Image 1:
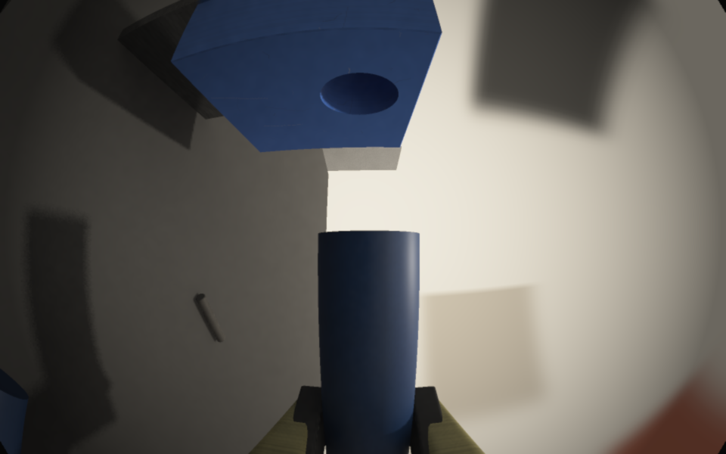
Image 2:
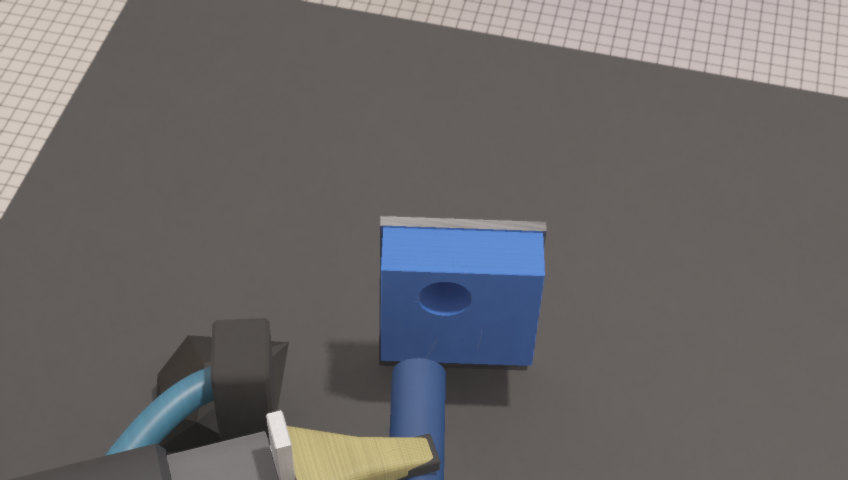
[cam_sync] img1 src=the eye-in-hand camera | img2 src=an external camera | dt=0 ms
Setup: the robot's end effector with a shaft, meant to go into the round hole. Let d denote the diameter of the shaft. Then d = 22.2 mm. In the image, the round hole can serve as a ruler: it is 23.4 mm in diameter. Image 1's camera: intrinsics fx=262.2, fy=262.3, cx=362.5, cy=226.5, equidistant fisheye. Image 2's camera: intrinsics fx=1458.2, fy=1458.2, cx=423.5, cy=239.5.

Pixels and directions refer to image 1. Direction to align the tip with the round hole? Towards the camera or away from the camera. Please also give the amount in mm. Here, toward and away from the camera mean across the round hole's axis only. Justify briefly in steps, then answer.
Image 1: tip at (368, 234), round hole at (359, 96)
Image 2: tip at (418, 373), round hole at (445, 298)
Let g be the gap along the axis, d the offset away from image 1's camera, and s the offset to the right in image 1
s ≈ 1.9 mm
In image 1 it looks 28.9 mm out along the axis: 0.83 g + 0.55 d - 0.01 s = 28.9
In image 2 it looks -10.4 mm across the axis (right is positive): 1.0 d + 0.02 s = -10.4
Solving: g = 41.8 mm, d = -10.4 mm
=> away, 10.4 mm

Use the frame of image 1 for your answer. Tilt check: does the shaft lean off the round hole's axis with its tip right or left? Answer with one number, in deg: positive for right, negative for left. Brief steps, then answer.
Tip at (368, 234)
50 mm back along its center line: (367, 428)
If it were straight, that would be at (370, 428)
The difference has a component of 2.6 px left
At about 3.93 px/mm, that's 2.6 / 3.93 = 0.7 mm
Its rear end leans asin(0.7 / 50) = 1° that way, so its tip points right
=> 1
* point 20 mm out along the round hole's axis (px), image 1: (360, 157)
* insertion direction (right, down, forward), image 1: [-0.01, -1.00, 0.09]
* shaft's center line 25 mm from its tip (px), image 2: (417, 424)
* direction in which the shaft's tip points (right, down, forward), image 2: [0.02, -0.76, 0.65]
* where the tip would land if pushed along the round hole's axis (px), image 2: (421, 295)
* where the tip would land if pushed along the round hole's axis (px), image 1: (365, 75)
